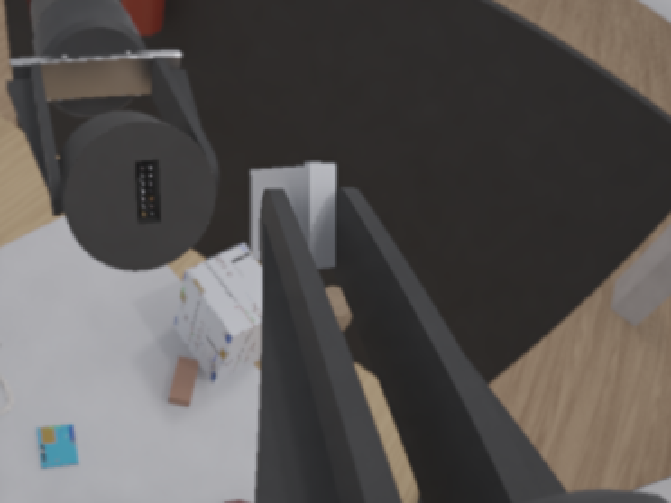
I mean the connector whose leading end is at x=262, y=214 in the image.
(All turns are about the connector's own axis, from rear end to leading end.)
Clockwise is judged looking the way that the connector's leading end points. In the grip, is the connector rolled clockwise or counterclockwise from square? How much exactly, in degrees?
0 degrees
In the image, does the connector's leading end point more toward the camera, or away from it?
away
